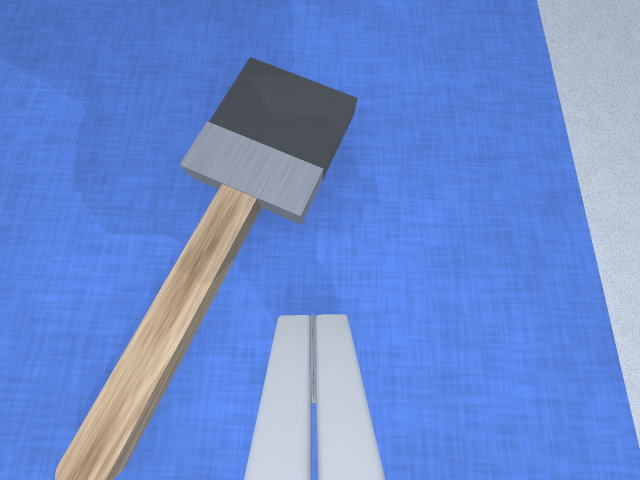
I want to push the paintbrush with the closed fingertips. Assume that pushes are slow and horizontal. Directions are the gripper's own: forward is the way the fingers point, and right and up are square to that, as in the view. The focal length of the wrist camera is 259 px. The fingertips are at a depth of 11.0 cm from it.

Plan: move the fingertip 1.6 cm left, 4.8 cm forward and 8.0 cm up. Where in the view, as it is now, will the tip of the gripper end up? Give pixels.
(280, 136)

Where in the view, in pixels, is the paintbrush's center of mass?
(242, 197)

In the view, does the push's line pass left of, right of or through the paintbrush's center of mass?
Right of it

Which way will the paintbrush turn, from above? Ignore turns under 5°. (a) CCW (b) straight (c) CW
a

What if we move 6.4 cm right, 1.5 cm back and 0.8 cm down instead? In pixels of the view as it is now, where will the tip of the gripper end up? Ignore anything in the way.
(478, 366)
